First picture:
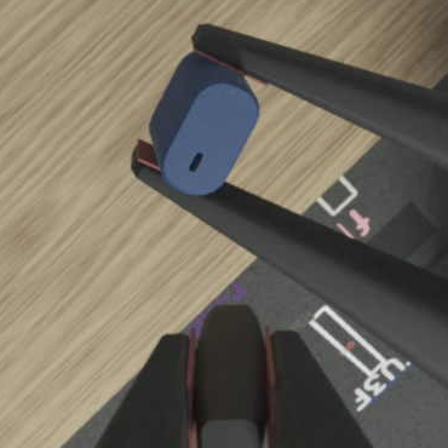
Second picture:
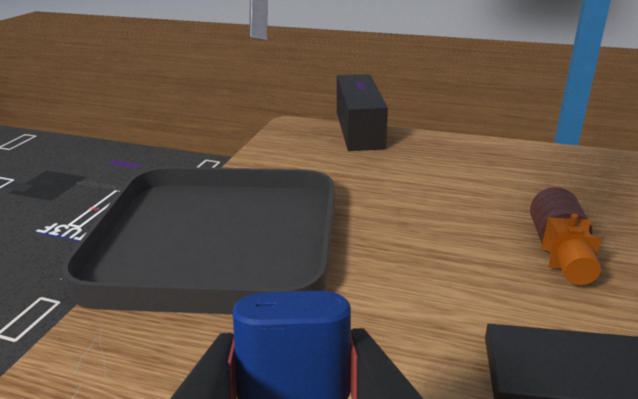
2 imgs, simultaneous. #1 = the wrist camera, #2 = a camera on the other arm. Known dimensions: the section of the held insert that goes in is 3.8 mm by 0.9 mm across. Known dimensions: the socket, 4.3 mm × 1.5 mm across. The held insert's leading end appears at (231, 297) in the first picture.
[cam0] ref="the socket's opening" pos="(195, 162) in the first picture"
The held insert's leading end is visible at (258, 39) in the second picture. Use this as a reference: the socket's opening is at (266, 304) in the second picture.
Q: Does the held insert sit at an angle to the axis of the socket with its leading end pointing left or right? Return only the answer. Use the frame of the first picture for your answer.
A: Right

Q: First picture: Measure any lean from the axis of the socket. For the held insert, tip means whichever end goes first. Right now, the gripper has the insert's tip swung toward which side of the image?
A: Right

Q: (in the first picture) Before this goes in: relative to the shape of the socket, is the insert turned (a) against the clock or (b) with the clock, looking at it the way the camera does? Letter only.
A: a

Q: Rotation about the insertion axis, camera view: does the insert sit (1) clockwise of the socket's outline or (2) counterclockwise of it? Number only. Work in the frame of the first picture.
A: 2

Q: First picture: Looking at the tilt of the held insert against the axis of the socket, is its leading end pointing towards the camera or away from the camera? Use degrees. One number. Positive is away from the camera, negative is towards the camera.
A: 11

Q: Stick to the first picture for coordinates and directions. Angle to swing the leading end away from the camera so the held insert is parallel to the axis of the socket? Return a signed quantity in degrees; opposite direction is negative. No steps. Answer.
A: -11

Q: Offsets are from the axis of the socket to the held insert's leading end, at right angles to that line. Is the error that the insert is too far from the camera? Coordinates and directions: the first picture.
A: No

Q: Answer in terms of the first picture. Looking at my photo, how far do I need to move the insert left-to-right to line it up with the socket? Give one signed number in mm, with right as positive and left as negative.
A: +2 mm
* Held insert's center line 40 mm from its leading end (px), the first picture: (230, 426)
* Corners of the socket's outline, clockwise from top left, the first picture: (197, 152), (203, 154), (194, 172), (188, 169)
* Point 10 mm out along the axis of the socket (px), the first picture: (203, 181)
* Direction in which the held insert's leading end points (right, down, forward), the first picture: [-0.03, -0.19, 0.98]
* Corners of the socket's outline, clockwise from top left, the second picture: (256, 303), (275, 302), (275, 305), (256, 306)
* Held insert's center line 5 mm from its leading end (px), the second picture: (258, 14)
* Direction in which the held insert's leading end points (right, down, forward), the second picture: [-0.02, 1.00, 0.04]
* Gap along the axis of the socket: 59 mm
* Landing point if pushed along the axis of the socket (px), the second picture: (267, 298)
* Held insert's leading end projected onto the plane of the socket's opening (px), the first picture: (182, 155)
